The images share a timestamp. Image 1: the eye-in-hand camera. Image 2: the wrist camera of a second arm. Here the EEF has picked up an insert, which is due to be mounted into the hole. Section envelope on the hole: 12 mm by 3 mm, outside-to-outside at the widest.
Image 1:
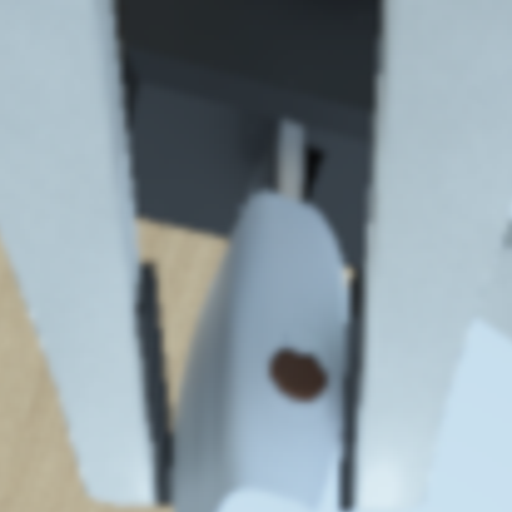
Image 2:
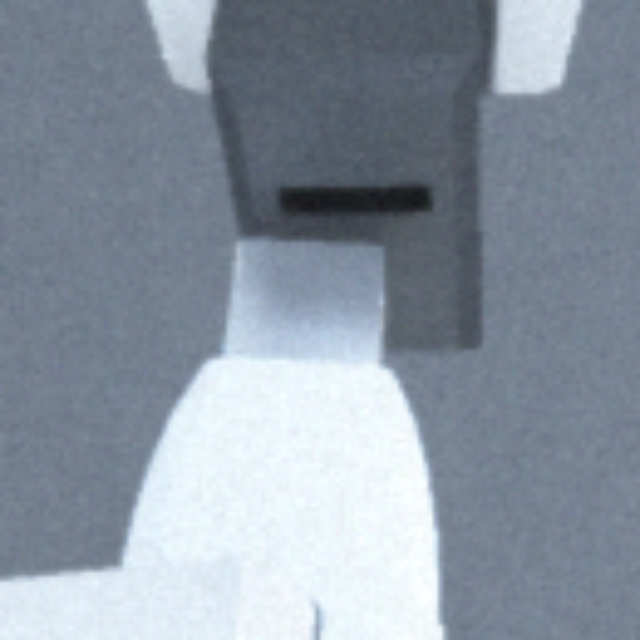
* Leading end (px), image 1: (271, 167)
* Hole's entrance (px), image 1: (296, 193)
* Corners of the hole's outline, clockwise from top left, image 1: (300, 143), (327, 150), (293, 239), (268, 233)
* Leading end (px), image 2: (311, 252)
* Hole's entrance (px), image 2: (355, 200)
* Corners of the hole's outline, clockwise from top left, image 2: (277, 187), (431, 185), (432, 212), (281, 215)
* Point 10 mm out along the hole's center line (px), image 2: (349, 295)
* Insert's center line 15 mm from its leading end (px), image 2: (297, 409)
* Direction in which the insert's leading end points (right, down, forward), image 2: [0.01, -0.81, 0.59]
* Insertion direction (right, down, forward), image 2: [0.00, -0.77, 0.64]
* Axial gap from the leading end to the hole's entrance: 1.8 mm
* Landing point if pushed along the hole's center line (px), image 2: (313, 236)
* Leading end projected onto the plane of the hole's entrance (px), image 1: (271, 155)
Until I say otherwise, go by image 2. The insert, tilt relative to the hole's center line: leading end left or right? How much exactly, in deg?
0 deg
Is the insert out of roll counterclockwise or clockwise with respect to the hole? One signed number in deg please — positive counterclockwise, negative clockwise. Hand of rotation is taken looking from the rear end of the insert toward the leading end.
-6
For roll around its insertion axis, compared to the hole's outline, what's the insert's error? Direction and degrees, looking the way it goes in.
Clockwise 6°
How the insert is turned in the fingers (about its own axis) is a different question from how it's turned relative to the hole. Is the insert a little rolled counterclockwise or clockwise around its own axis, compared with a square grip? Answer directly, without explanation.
Clockwise
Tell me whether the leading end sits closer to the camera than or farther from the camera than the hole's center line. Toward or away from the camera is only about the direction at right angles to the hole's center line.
Farther
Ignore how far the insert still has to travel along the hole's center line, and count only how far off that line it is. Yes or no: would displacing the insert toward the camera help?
Yes
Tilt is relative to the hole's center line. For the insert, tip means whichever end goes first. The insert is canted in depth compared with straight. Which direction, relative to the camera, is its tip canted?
Toward the camera
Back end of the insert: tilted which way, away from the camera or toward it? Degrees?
Away from the camera, 3°
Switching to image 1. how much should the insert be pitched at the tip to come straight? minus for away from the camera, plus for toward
+2°
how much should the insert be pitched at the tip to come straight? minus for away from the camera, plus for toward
+2°
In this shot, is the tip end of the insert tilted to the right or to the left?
It's tilted to the right.
